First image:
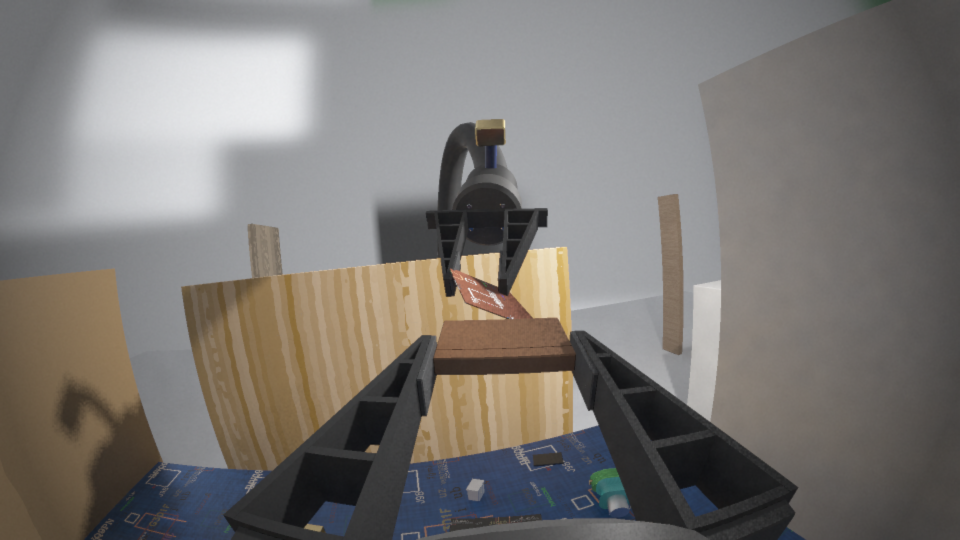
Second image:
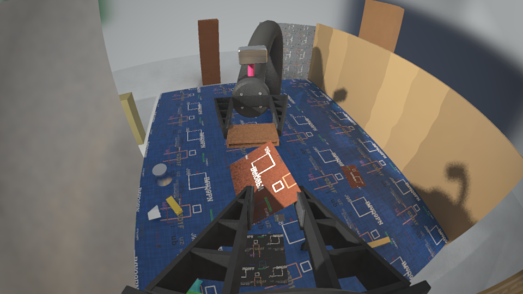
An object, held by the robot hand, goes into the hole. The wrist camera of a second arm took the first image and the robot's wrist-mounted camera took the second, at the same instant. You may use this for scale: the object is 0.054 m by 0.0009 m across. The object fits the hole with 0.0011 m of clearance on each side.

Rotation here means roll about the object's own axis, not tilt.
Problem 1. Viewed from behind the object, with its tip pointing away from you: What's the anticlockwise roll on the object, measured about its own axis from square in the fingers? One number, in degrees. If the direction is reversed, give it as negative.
27

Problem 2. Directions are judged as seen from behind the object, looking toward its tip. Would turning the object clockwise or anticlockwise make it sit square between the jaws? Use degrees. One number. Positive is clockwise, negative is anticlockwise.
27

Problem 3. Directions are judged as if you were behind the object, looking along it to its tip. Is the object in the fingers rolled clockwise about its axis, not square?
no
